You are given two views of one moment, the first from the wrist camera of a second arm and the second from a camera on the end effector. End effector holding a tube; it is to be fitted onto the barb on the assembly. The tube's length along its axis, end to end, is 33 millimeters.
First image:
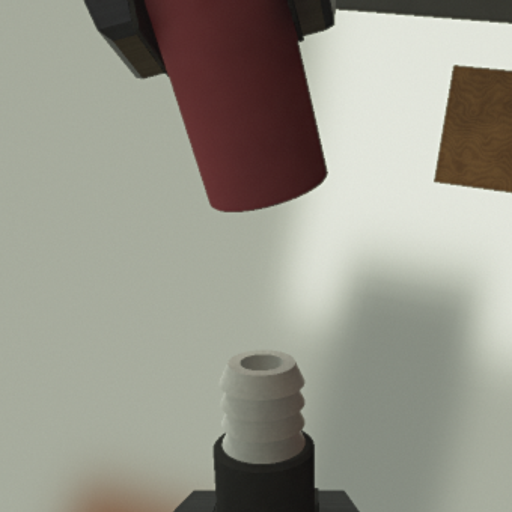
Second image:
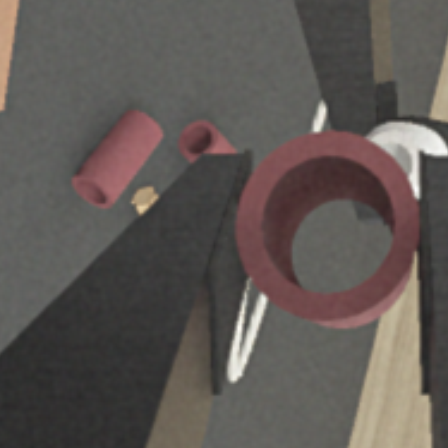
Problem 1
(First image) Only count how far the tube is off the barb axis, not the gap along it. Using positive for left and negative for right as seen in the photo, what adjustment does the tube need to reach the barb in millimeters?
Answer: +1.7 mm
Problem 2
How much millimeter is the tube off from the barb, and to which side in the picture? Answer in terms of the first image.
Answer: 1.7 mm to the right
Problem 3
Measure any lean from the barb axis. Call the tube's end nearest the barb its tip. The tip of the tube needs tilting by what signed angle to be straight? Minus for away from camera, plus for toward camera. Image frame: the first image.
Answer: +8°
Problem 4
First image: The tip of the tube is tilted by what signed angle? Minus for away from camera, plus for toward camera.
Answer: -8°
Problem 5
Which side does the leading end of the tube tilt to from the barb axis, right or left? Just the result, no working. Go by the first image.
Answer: right
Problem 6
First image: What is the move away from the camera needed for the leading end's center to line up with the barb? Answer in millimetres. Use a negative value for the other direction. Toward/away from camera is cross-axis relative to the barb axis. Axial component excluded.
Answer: -10.4
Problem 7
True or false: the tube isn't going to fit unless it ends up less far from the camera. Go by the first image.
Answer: True
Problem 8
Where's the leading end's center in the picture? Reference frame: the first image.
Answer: [269, 189]
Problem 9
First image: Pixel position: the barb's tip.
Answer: [261, 362]
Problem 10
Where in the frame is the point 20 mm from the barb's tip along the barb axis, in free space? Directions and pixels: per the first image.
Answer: [257, 218]
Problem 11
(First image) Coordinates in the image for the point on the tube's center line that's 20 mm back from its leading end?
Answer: [227, 38]
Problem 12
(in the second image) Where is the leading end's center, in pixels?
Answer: [343, 252]
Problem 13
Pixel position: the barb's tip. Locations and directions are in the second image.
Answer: [392, 164]
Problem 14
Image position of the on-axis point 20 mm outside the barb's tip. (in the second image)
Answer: [354, 163]
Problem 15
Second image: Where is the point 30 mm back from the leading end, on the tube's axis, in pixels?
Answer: [329, 226]
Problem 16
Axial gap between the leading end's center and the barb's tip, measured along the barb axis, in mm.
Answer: 22.2 mm
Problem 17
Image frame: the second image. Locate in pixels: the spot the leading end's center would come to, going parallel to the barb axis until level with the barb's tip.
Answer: [386, 240]
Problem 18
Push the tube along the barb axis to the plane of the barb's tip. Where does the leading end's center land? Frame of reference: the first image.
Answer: [272, 336]
